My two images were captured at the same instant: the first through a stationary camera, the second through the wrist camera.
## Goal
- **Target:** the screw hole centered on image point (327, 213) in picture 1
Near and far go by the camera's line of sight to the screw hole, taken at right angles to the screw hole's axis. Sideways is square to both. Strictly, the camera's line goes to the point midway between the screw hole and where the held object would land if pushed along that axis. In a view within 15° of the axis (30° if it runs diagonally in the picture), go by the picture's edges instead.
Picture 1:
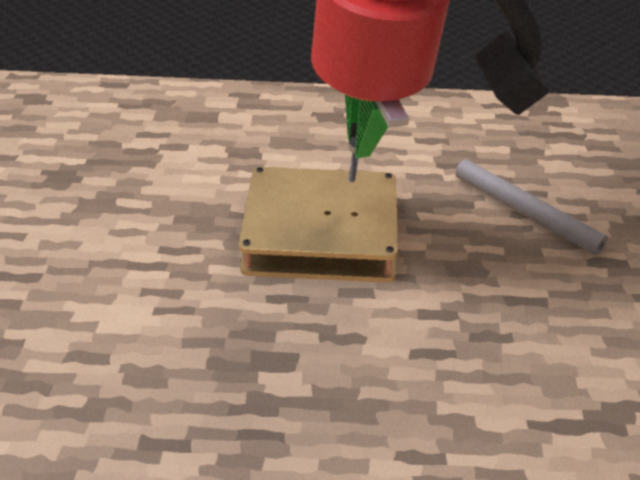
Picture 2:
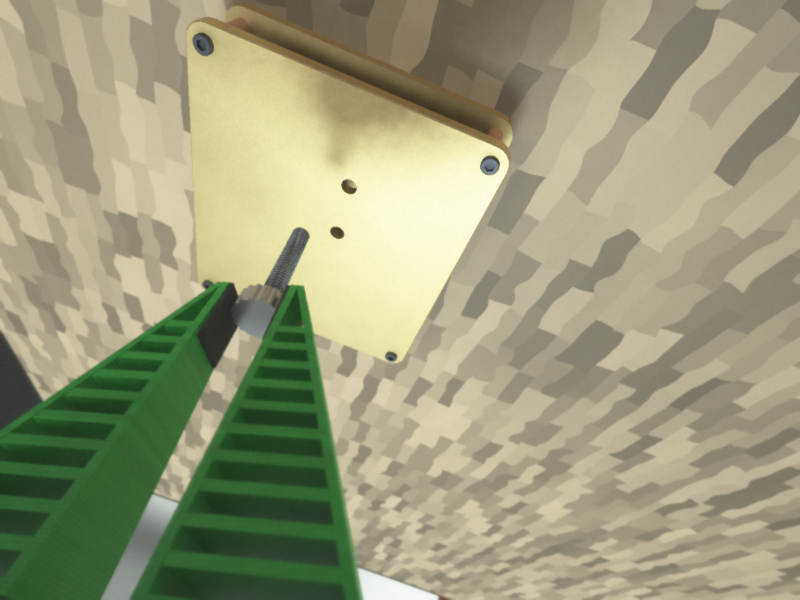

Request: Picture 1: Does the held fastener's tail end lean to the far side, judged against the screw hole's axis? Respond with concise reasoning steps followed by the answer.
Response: If it were straight, the held fastener would be seen about 54° from end-on
It's seen about 47° from end-on
Its tail end leans 54 - 47 = 7° to the near side, so its tip points to the far side
Answer: no

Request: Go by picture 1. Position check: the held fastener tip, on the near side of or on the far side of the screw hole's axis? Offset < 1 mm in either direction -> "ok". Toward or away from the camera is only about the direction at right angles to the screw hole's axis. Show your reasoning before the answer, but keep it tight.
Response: Picture 1: tip at [351, 180], screw hole at [327, 213]
Picture 2: tip at [301, 234], screw hole at [337, 232]
Let g be the gap along the axis, d the offset away from picture 1's camera, and s the offset to the right in picture 1
s ≈ 15.7 mm
In picture 1 it looks 22.7 mm out along the axis: 0.78 g + 0.62 d - 0.01 s = 22.7
In picture 2 it looks -8.1 mm across the axis (right is positive): -0.98 d - 0.22 s = -8.1
Solving: g = 25.5 mm, d = 4.7 mm
Answer: far side

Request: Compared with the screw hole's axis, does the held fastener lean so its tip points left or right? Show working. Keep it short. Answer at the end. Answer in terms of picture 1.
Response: Tip at [351, 180]
20 mm back along its center line: [355, 158]
If it were straight, that would be at [352, 156]
The difference has a component of 2.3 px right
At about 1.5 px/mm, that's 2.3 / 1.5 = 1.5 mm
Its tail end leans asin(1.5 / 20) = 4° that way, so its tip points left
Answer: left
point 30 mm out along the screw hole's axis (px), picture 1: [328, 178]
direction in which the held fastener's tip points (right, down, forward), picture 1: [-0.09, 0.67, 0.74]
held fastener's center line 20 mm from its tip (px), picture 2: [278, 279]
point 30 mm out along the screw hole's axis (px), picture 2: [303, 289]
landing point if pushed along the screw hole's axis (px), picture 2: [332, 189]
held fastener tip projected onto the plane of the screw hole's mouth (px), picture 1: [350, 209]

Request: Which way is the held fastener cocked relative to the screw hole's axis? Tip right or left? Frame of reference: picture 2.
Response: left

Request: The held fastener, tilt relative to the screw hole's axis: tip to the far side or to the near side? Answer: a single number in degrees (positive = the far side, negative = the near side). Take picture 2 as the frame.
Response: 6

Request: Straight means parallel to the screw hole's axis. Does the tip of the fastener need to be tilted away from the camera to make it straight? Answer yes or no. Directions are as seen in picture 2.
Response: no

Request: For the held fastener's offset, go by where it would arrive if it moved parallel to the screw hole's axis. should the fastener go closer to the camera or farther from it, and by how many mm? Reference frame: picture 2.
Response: farther from the camera, 13.9 mm

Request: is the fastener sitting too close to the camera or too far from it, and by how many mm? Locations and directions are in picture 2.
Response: too close to the camera, 13.9 mm
